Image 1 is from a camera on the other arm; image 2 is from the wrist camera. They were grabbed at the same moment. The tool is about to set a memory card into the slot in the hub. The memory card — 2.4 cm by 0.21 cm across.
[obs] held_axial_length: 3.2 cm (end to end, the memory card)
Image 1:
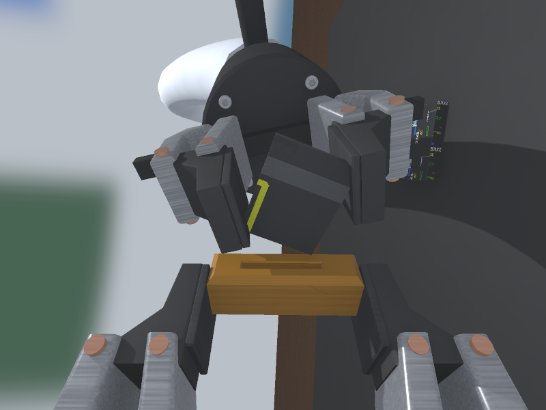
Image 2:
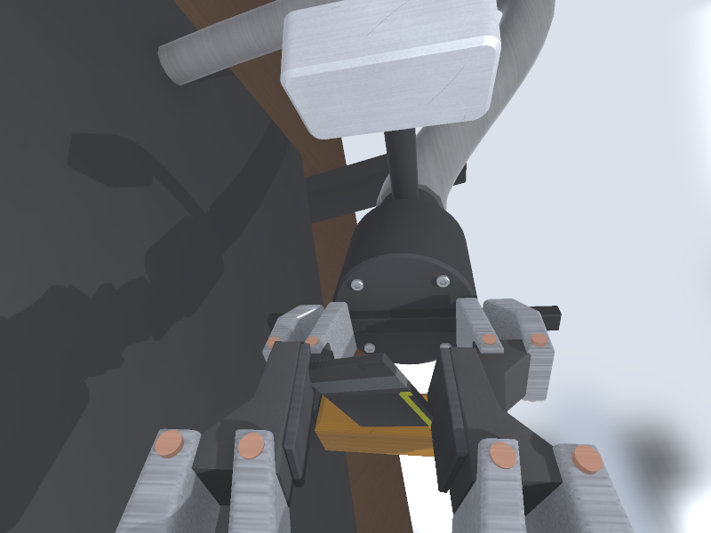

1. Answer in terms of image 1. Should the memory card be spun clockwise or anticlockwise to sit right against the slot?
anticlockwise
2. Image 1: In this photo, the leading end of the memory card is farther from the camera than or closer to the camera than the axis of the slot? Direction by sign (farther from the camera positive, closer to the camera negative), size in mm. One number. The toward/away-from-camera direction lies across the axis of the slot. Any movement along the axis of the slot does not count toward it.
+6
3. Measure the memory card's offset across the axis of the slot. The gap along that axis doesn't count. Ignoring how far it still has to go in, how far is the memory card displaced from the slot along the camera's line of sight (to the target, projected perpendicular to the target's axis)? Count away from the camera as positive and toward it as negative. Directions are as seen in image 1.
+6 mm
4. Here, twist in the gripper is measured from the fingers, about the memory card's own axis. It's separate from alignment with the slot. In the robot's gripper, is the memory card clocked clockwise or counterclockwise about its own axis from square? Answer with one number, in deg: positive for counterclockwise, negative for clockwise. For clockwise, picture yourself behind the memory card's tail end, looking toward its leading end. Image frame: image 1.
-12
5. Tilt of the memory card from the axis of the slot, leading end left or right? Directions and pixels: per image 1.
Left
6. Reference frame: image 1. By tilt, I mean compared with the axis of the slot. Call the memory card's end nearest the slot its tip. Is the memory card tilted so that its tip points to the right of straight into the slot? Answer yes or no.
no
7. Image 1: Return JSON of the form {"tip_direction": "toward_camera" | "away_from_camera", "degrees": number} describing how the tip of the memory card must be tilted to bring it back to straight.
{"tip_direction": "away_from_camera", "degrees": 2}
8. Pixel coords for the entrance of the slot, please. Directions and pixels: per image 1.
(281,265)
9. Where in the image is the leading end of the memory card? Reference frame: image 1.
(276,240)
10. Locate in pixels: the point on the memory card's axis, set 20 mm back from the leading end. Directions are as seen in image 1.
(301,188)
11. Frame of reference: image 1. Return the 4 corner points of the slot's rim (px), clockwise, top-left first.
(242,261), (321,262), (322,268), (241,267)
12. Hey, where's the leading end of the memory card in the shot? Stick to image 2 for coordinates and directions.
(399,422)
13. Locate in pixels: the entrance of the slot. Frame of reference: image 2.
(396,408)
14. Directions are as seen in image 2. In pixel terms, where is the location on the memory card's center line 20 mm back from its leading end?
(363,387)
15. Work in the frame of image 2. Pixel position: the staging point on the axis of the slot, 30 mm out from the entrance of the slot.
(382,347)
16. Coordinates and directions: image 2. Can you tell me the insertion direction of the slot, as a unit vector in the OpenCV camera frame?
[0.18, 0.74, 0.65]
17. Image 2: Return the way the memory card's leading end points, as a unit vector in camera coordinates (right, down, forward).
[0.51, 0.66, 0.56]
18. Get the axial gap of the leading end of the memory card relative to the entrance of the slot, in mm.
4
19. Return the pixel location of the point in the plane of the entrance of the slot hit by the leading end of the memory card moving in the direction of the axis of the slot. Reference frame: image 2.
(401,430)
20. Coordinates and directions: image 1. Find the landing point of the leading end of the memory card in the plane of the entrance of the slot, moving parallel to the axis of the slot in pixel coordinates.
(275,250)
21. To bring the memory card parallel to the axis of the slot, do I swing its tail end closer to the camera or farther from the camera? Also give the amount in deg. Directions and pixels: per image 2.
4° closer
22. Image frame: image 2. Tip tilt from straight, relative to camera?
4° toward the camera.
